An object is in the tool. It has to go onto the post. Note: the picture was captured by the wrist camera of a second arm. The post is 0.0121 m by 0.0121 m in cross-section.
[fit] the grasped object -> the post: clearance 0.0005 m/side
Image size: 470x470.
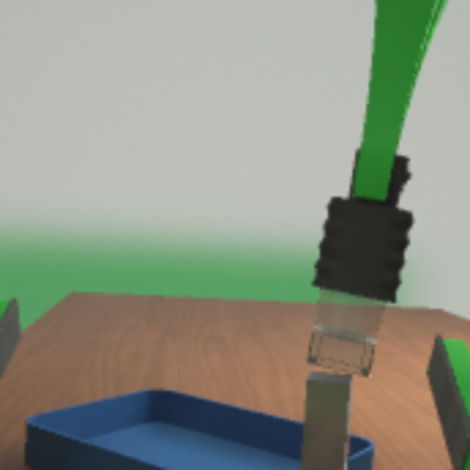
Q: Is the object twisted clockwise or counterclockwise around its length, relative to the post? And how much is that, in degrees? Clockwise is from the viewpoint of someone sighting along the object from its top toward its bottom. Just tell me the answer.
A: Counterclockwise, 2.4°
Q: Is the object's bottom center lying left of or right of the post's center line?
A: Right
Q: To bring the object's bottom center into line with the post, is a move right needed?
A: No
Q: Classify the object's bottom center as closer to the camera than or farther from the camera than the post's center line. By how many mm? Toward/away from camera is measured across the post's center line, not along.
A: Unclear from this view: probably between 0.0 mm and 16.0 mm farther. A closer look or another angle would help.
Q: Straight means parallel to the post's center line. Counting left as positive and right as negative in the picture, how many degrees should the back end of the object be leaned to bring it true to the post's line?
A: 8.1°
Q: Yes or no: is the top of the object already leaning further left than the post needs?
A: no
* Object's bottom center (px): (338, 365)
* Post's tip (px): (330, 377)
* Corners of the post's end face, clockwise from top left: (311, 370), (352, 374), (350, 383), (306, 379)
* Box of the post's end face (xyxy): [306, 370, 352, 383]
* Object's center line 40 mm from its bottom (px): (366, 233)
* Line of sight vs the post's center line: 78.0°
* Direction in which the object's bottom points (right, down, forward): [-0.20, 0.98, 0.03]
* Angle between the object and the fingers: 7.0°
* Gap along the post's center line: 1.8 mm
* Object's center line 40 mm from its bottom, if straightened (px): (347, 231)
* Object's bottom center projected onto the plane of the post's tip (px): (337, 371)
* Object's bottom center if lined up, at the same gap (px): (330, 370)
